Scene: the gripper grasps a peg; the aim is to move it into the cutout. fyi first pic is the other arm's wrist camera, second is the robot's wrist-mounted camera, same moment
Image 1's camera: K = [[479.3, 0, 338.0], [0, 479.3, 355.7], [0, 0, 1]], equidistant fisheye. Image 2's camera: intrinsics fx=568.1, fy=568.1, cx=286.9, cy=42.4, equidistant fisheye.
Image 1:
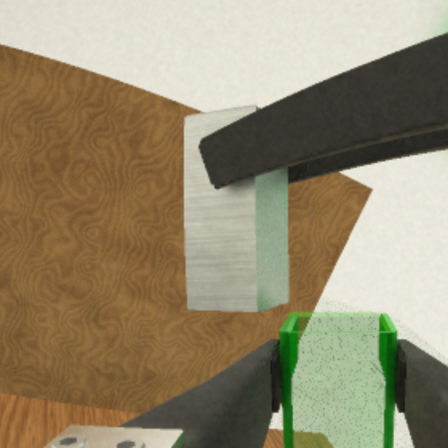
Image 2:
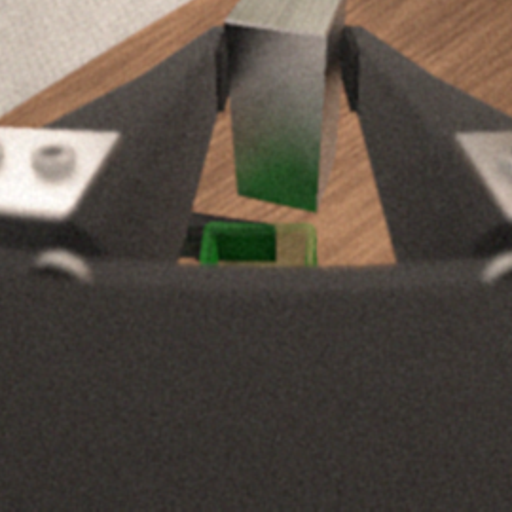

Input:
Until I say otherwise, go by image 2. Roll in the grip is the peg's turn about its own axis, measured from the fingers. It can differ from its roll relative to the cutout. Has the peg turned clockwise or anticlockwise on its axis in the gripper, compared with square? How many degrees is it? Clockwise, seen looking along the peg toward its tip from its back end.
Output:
Clockwise, 16°
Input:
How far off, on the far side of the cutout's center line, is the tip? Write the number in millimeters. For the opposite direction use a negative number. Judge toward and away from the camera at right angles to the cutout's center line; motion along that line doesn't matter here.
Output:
29.7
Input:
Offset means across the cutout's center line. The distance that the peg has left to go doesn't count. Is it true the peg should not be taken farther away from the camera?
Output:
Yes
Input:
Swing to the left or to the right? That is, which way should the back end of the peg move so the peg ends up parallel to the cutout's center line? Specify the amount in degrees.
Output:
0°
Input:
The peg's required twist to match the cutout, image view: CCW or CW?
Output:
CCW
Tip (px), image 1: (240,306)
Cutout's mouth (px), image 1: (338,321)
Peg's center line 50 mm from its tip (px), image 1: (237,143)
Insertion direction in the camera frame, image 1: [0.00, 0.97, 0.25]
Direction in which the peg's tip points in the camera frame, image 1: [0.00, 0.97, 0.25]
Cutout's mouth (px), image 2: (258,268)
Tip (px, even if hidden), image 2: (288,177)
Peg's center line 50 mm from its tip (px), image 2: (288,32)
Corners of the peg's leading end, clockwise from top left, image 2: (264,145), (333,159), (315,213), (240,196)
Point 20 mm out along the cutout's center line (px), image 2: (254,221)
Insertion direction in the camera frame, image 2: [0.00, 0.83, 0.55]
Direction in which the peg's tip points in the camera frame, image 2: [0.00, 0.83, 0.55]
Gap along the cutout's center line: 3.2 mm
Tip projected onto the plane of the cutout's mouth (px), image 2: (288,184)
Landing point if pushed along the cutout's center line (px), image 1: (240,317)
